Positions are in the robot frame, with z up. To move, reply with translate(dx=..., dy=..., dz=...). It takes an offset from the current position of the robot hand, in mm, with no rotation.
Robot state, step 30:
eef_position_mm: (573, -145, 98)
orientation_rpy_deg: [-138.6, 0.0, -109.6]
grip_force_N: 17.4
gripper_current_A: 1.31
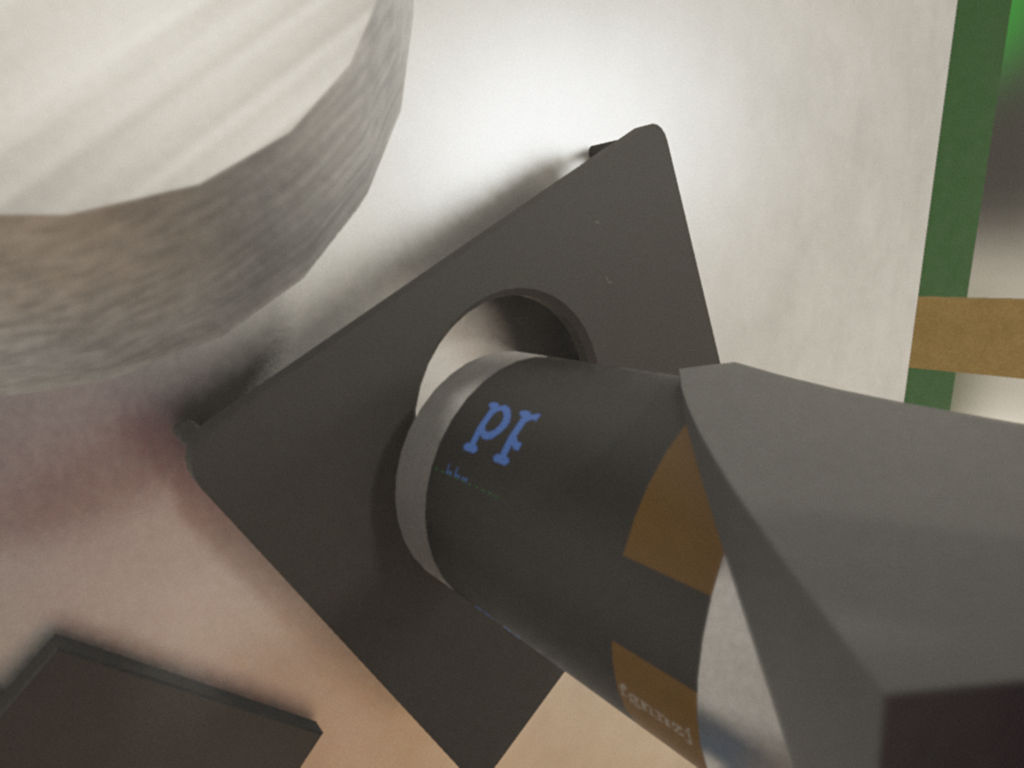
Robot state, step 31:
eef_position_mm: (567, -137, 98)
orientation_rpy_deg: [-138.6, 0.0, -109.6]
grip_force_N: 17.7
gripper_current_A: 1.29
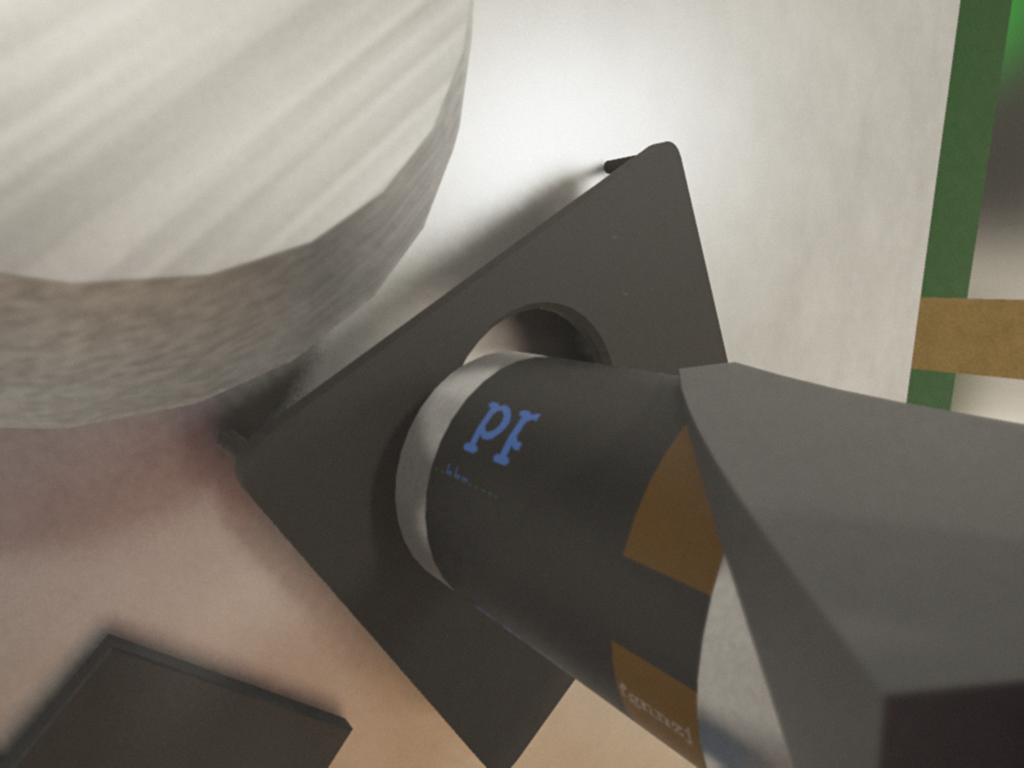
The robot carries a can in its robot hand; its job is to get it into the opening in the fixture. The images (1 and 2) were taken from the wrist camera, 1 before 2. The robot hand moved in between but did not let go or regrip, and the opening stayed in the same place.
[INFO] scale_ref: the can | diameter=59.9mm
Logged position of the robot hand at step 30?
(573, -145, 98)

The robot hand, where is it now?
(567, -137, 98)

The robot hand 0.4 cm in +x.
translate(dx=4, dy=0, dz=0)

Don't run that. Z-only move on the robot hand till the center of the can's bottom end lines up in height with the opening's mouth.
translate(dx=0, dy=0, dz=-12)
